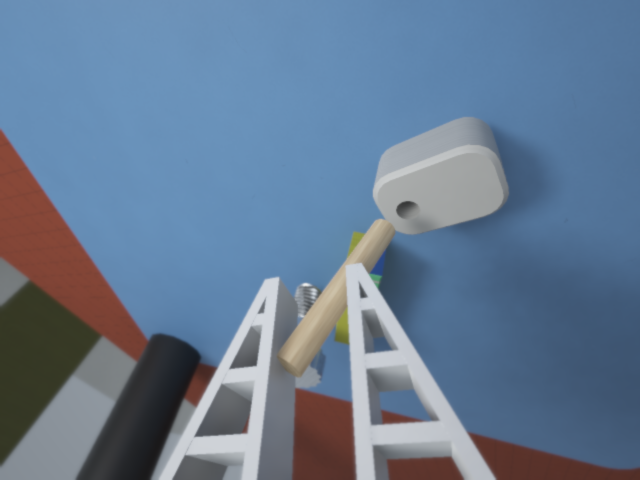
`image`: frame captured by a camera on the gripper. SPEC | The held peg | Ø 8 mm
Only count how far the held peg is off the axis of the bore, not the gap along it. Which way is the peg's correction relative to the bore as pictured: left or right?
Right
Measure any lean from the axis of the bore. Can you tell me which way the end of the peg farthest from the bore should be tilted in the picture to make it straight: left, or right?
Right
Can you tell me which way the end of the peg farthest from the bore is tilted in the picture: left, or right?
Left
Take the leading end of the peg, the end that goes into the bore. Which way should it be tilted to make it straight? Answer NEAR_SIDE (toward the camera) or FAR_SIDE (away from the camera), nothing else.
FAR_SIDE
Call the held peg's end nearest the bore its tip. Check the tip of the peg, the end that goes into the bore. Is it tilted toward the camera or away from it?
Toward the camera
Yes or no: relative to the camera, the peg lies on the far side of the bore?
No
